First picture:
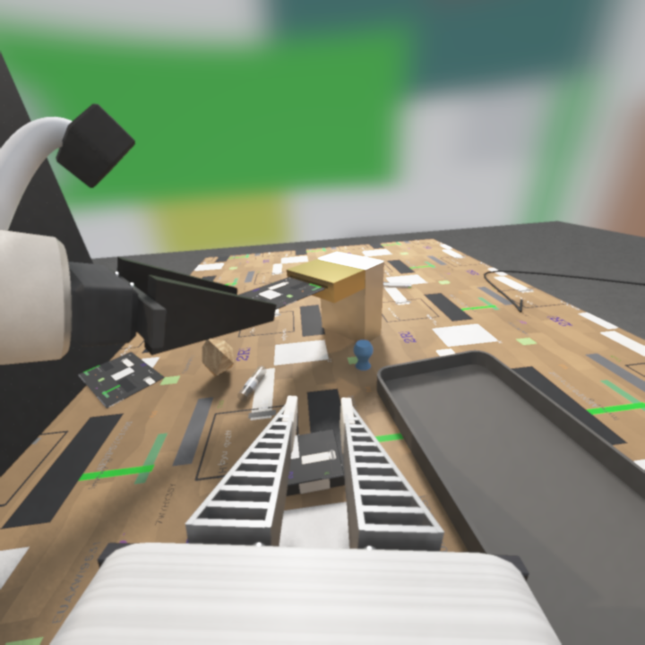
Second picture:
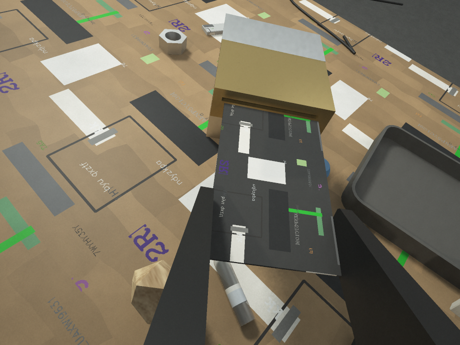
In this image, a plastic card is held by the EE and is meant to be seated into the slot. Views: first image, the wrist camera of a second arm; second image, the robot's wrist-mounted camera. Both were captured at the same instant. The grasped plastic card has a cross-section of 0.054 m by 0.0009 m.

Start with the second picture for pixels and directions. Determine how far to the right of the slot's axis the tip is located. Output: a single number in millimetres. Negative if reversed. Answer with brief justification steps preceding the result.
Tip at (272, 112), slot at (270, 108)
Gap along the axis ≈ 3.4 mm
Pushed straight in, it lands at (272, 108)
Its miss has a component of 1.3 px to the right
Scale that way ≈ 1.8 px/mm
Offset = 1.3 / 1.8 = 0.7 mm
Answer: 0.7
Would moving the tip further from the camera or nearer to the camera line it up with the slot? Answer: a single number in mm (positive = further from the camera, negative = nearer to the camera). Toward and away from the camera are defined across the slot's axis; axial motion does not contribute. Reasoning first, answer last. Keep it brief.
The second picture: tip at (272, 112), slot at (270, 108)
The first picture: tip at (305, 282), slot at (307, 281)
Let g be the gap along the axis, d the offset away from the second picture's camera, and s the offset to the right in the second picture
s ≈ 0.7 mm
In the second picture it looks 2.4 mm out along the axis: 0.66 g + 0.75 d = 2.4
In the first picture it looks 0.3 mm across the axis (down is positive): 0.99 d + 0.13 s = 0.3
Solving: g = 3.4 mm, d = 0.2 mm
Answer: -0.2
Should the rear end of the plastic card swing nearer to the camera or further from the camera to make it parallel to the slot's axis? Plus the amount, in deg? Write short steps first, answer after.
Tip at (272, 112)
50 mm back along its center line: (273, 188)
If it were straight, that would be at (273, 188)
The difference has a component of 0.2 px nearer to the camera
At about 1.2 px/mm, that's 0.2 / 1.2 = 0.2 mm
Its rear end leans asin(0.2 / 50) = 0° that way
Answer: 0°
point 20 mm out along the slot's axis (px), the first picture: (292, 287)
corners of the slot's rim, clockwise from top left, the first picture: (289, 275), (327, 286), (327, 289), (289, 277)
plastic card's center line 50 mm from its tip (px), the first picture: (263, 298)
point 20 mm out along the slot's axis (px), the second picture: (271, 134)
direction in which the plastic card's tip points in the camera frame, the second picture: [0.07, -0.81, 0.58]
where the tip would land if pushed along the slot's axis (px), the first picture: (308, 281)
